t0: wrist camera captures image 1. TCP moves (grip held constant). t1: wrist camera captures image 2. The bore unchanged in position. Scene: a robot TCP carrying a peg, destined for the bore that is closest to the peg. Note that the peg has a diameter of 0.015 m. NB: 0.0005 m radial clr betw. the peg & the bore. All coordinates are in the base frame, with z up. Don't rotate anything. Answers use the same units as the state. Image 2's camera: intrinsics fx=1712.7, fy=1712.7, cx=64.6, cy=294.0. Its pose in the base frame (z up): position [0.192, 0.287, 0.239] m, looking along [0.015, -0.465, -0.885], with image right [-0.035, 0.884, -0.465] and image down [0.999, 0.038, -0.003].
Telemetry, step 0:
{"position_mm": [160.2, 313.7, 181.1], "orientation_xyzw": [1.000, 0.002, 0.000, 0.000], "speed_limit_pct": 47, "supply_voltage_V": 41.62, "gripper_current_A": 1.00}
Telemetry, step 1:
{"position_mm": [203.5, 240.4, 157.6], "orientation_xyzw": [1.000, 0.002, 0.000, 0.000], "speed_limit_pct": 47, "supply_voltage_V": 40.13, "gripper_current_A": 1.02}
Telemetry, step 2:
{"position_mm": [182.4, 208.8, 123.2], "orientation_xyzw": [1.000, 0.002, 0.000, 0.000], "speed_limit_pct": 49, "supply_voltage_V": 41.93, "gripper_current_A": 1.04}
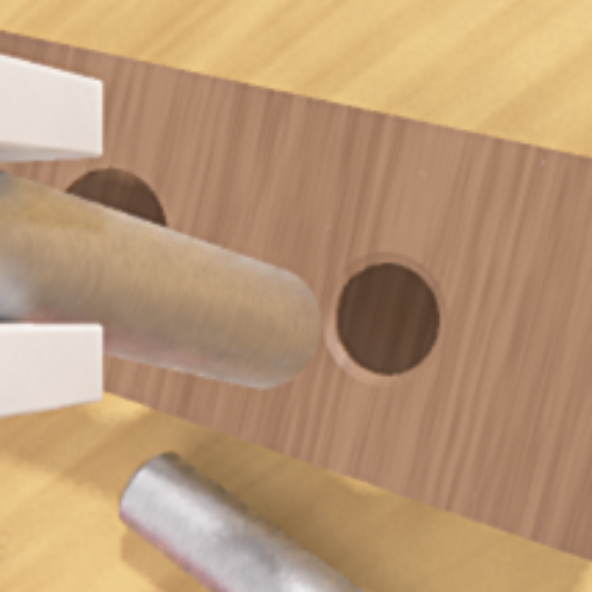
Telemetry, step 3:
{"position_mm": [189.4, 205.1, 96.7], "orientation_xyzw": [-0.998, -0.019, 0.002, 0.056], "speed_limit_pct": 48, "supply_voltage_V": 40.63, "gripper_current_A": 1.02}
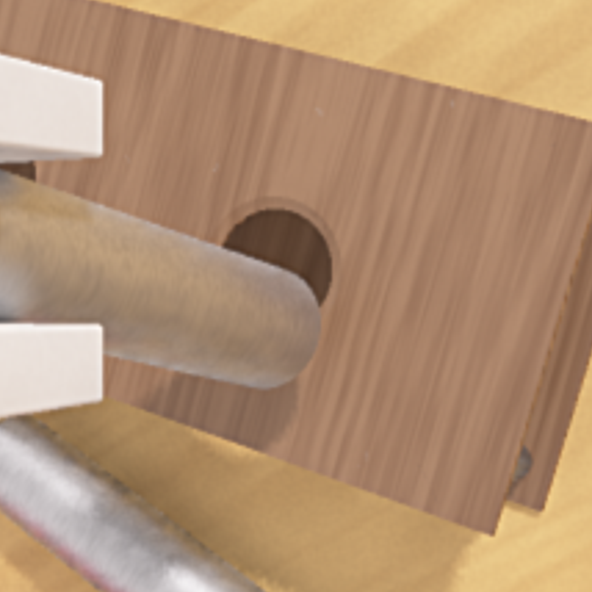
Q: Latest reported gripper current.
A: 1.02 A

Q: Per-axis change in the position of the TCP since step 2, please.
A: [7.0, -3.7, -26.5]

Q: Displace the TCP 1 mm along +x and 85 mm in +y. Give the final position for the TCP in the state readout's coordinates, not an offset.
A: [190.4, 290.1, 96.7]
